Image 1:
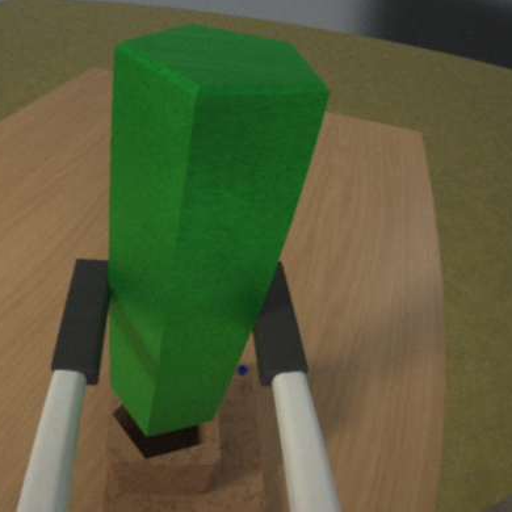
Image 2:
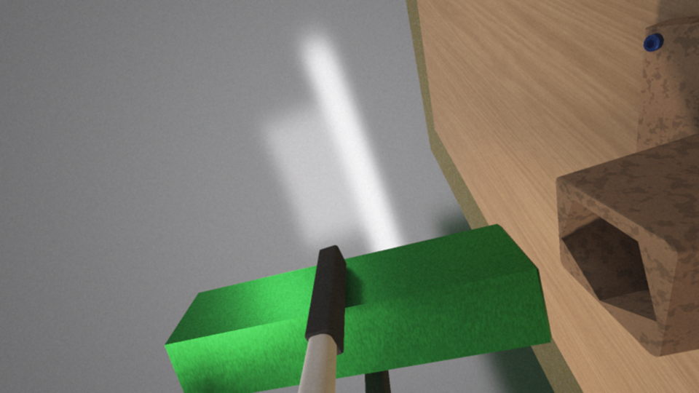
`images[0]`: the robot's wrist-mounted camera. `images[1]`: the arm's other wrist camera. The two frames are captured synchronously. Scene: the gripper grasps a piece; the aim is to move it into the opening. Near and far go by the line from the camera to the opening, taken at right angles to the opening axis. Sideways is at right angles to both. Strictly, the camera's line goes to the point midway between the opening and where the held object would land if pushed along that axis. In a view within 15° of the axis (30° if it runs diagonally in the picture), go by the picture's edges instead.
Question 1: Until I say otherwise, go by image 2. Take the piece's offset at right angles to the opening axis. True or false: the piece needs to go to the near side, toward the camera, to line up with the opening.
False
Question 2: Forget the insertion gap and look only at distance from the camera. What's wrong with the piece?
Too close to the camera.
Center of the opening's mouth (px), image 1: (163, 416)
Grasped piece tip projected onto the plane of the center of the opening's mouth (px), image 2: (602, 258)
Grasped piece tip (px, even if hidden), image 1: (166, 391)
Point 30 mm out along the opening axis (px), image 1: (163, 385)
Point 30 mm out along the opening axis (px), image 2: (507, 282)
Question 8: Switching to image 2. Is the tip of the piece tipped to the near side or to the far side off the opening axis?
Far side
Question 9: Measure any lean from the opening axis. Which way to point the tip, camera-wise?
Toward the camera.
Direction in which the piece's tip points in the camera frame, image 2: [0.96, -0.25, -0.14]
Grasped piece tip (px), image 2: (519, 279)
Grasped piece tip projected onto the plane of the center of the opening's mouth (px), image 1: (165, 418)
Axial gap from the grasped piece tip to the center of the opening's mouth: 26.5 mm
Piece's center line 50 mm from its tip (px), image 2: (379, 307)
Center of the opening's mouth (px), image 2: (600, 258)
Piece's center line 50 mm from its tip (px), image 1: (181, 313)
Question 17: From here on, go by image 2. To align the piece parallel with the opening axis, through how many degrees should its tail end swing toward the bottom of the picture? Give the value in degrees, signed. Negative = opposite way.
+3.0
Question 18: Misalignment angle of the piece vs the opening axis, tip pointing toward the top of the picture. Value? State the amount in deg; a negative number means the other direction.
-3.0
